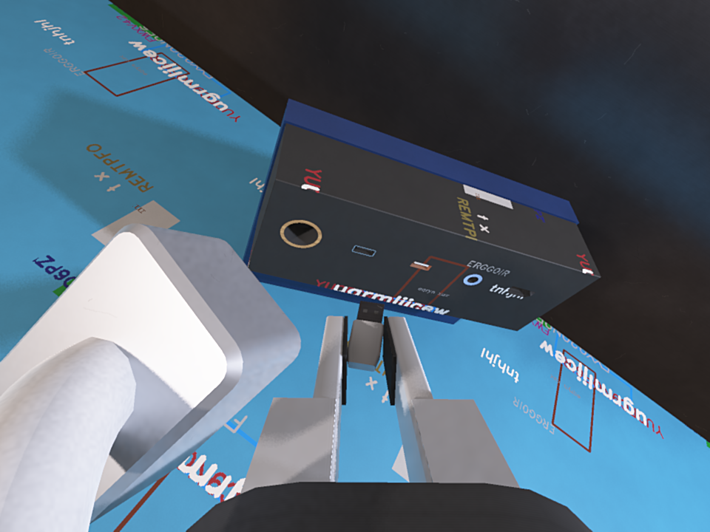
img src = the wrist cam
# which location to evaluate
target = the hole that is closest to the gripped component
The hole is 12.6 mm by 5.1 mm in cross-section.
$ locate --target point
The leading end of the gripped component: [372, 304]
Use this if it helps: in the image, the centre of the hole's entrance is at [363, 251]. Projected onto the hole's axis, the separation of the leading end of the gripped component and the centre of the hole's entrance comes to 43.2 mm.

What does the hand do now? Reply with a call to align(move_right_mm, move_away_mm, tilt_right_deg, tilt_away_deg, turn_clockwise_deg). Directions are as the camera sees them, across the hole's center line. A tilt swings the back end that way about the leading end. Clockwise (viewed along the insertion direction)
align(-3.8, 10.7, 9, 4, 21)
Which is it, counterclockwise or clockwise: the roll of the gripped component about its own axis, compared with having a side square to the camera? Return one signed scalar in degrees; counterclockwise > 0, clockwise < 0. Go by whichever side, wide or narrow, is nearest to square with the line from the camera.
2.7
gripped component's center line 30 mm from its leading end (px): [362, 359]
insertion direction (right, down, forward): [0.00, -0.79, 0.61]
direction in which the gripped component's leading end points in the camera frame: [0.17, -0.74, 0.66]
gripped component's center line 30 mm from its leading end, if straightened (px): [373, 362]
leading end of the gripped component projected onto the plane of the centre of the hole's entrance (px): [370, 238]
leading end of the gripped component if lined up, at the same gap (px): [364, 316]
